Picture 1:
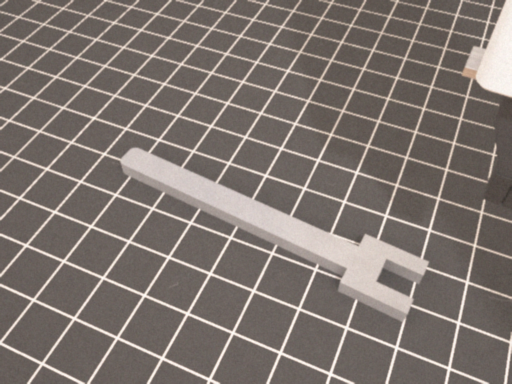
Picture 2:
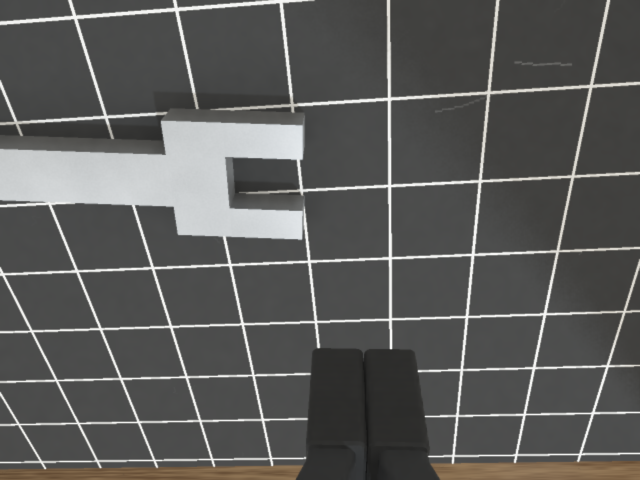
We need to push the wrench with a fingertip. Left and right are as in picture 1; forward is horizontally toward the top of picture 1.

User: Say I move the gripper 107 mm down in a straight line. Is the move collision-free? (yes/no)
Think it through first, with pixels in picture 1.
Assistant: Path of the gripper's tip: (503, 194) to (451, 281)
Height above the table: 128 mm to 21 mm
Nothing is in the way.
Answer: yes
